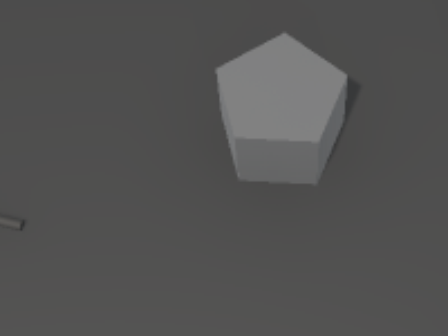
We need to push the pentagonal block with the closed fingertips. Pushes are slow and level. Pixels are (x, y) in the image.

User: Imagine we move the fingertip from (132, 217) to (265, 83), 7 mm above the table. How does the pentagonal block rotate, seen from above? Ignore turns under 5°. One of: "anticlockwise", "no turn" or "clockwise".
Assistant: clockwise
